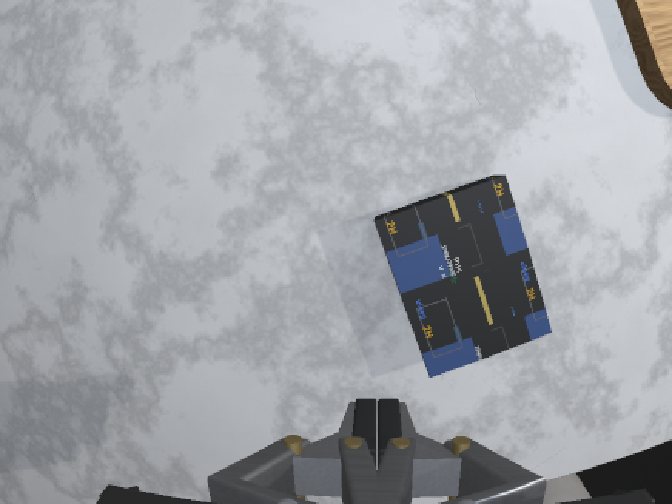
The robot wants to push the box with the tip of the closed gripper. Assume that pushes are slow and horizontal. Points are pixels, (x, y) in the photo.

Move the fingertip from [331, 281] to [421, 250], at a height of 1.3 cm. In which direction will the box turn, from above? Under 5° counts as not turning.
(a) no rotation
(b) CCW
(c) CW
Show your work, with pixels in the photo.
In the photo, it goes mostly right.
The center of mass is at [463, 274].
The push's line passes above the center of mass.
Pushing right, above the center of mass, turns it clockwise.
Answer: c
